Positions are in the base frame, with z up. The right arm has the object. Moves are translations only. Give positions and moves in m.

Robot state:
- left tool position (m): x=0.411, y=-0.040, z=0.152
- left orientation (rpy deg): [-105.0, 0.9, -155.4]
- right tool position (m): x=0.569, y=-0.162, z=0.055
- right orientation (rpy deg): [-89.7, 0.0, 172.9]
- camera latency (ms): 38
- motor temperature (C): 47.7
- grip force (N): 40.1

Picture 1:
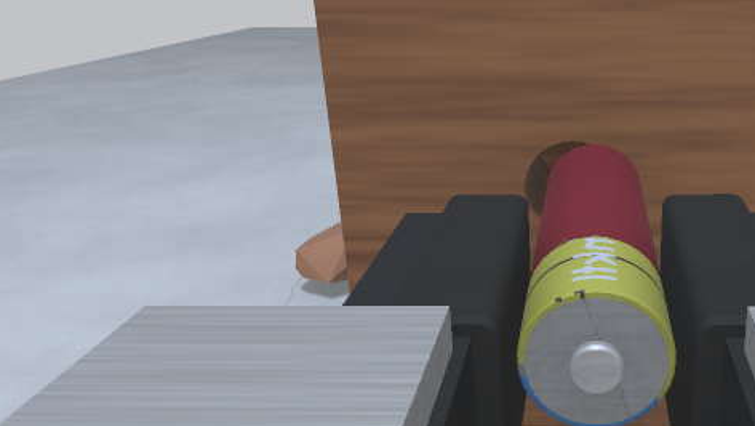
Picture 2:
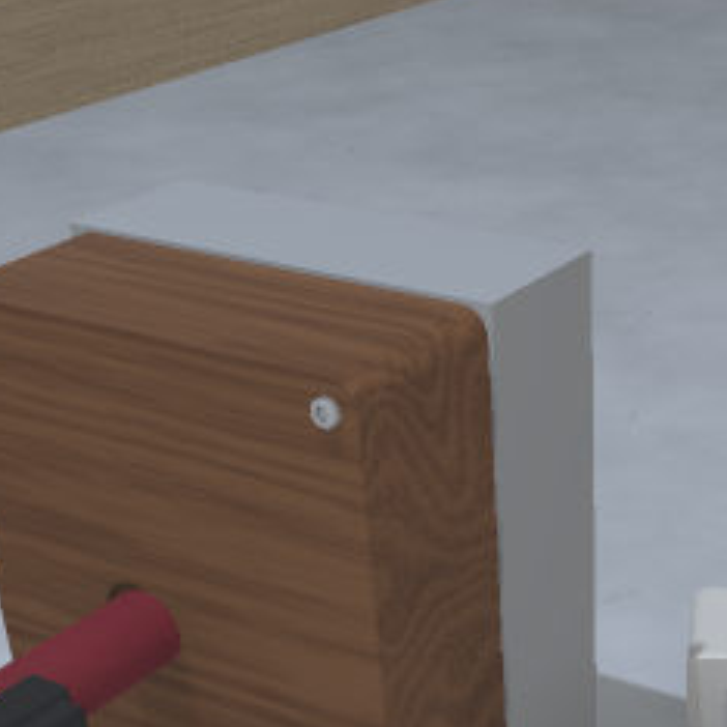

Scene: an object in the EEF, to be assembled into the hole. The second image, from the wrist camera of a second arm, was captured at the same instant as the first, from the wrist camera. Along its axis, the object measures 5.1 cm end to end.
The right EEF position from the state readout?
x=0.569, y=-0.162, z=0.055
